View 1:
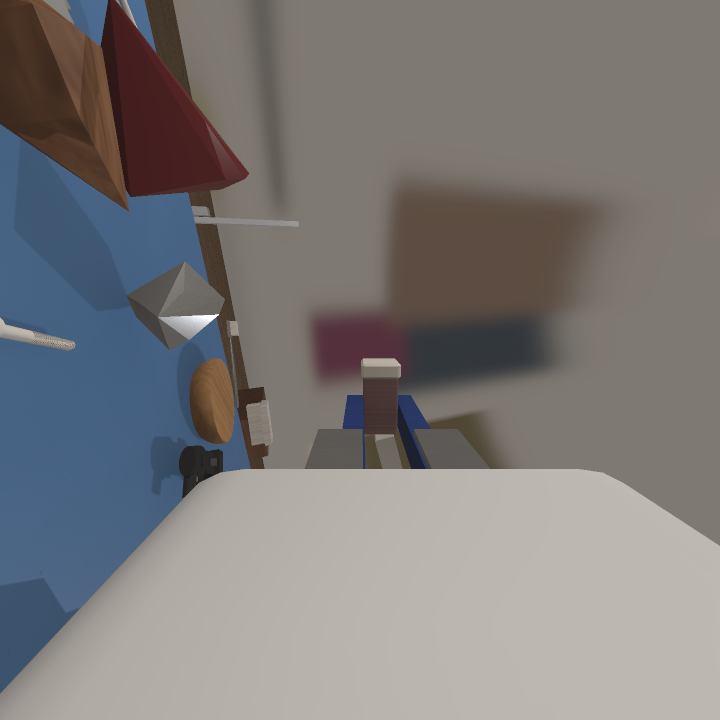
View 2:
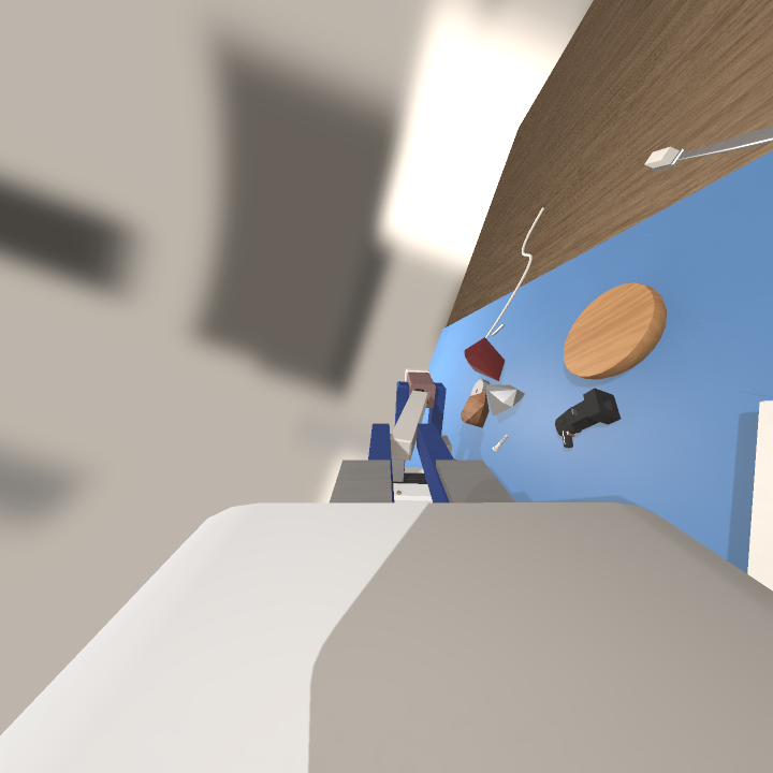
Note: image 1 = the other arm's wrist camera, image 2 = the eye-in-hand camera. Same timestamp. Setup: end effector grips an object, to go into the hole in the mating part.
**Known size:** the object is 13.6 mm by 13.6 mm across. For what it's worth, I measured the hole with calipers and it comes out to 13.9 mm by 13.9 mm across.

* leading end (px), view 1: [383, 433]
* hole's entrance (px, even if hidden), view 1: [379, 427]
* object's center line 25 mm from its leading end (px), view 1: [391, 464]
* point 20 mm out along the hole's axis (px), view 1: [378, 453]
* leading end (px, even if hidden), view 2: [419, 398]
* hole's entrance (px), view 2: [422, 396]
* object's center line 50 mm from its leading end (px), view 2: [409, 423]
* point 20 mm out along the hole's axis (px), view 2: [425, 405]
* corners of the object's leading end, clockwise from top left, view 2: [413, 391], [426, 392], [425, 405], [412, 403]
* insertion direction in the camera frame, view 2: [0.00, -0.34, 0.94]
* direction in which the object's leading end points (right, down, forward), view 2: [0.26, -0.33, 0.91]
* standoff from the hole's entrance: 5 mm
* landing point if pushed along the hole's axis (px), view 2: [419, 396]
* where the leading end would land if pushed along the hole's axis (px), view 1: [383, 427]
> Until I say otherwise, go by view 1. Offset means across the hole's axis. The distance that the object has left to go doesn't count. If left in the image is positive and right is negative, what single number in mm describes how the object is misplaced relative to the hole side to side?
-3 mm
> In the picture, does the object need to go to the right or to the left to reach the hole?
It needs to go to the left.
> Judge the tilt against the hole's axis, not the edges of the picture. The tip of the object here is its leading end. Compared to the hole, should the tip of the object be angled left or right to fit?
Right.
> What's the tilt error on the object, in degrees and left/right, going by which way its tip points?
15° left
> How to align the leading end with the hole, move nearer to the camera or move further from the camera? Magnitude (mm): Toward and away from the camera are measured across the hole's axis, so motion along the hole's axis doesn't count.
0 mm
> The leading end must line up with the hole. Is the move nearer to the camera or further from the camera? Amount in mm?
0 mm
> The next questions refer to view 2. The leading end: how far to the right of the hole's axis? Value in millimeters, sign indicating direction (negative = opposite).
-3
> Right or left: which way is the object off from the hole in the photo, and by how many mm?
Left, 3 mm
